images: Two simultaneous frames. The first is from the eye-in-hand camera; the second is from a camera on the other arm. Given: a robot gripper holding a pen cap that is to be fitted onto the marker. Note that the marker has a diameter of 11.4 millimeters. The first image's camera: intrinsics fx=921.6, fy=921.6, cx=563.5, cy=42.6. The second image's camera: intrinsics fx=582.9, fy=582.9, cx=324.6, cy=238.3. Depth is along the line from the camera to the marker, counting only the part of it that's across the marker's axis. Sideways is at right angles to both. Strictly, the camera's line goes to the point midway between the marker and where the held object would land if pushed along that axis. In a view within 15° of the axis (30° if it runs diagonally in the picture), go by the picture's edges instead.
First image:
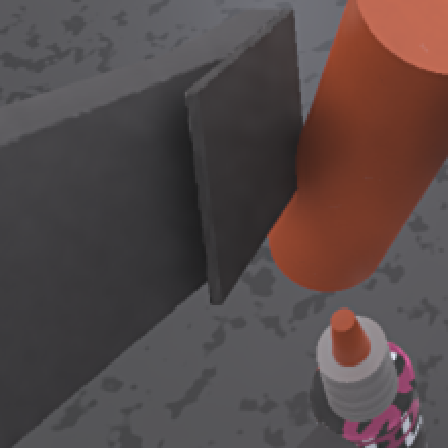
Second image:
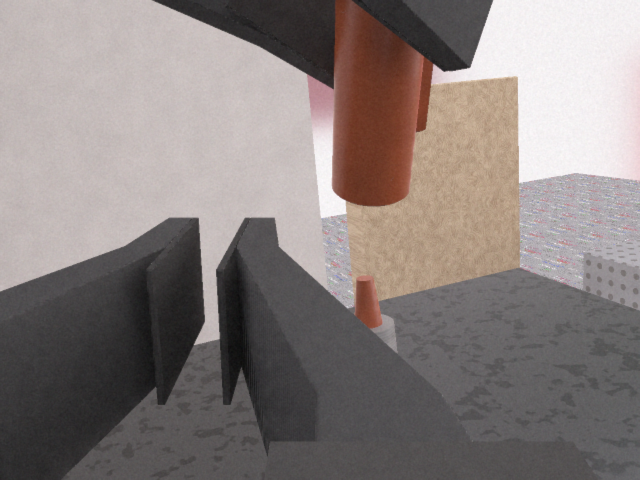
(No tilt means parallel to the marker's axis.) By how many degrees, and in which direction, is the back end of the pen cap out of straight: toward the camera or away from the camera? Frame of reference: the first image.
13.7°, toward the camera

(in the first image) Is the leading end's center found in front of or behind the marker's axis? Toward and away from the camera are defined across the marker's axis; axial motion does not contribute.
behind

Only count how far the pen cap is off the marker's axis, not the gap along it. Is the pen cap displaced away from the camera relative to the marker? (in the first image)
Yes

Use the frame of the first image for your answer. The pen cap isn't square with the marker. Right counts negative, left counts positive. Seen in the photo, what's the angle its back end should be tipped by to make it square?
15.3°
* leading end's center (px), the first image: (328, 236)
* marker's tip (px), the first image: (343, 319)
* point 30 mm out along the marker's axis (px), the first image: (309, 206)
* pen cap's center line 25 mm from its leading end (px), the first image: (370, 149)
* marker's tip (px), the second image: (364, 278)
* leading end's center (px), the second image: (370, 187)
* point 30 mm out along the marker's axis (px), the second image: (352, 124)
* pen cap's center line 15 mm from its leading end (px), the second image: (375, 113)
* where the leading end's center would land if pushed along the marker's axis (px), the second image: (376, 273)
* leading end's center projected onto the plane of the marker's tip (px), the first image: (345, 298)

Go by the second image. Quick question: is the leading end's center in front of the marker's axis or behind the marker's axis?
behind
